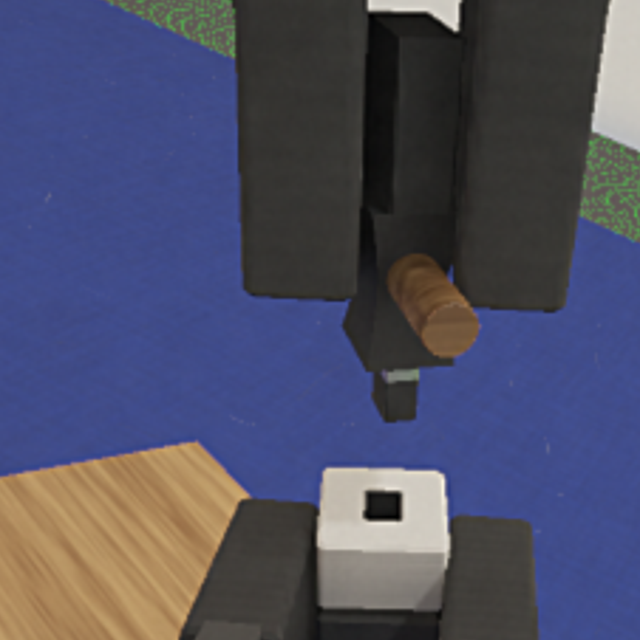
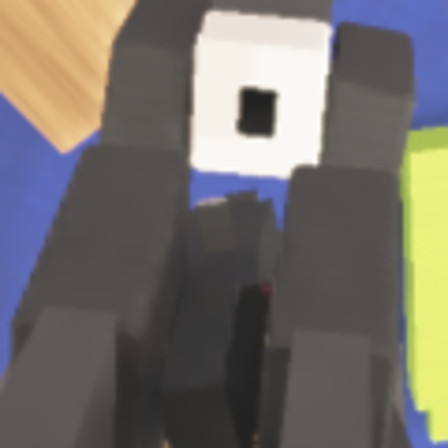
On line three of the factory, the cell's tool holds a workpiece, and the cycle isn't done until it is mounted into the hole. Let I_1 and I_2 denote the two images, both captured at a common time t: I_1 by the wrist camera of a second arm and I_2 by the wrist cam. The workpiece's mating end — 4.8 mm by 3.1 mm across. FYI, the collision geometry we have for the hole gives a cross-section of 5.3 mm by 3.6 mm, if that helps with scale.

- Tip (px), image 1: (393, 409)
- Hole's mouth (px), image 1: (383, 505)
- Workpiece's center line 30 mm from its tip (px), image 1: (411, 79)
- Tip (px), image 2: (245, 211)
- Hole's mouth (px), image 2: (257, 112)
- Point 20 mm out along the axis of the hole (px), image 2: (237, 210)
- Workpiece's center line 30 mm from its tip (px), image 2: (209, 407)
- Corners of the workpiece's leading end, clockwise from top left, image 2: (224, 192), (256, 187), (267, 231), (235, 235)
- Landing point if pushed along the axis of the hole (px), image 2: (258, 146)
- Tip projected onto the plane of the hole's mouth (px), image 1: (386, 526)

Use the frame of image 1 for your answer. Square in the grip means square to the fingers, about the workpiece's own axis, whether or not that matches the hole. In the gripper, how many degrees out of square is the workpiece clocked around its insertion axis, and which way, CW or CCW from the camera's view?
15° CCW

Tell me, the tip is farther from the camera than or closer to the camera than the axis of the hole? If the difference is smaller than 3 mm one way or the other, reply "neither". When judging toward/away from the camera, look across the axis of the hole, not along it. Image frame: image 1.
Closer

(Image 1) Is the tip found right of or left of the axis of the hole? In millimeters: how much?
Right, 0.4 mm

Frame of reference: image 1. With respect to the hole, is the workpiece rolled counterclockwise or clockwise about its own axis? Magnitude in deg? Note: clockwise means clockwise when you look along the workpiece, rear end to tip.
Counterclockwise, 15°

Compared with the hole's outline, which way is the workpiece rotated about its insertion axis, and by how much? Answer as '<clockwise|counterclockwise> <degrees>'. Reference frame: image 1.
counterclockwise 15

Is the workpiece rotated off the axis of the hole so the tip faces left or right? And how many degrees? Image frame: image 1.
0°
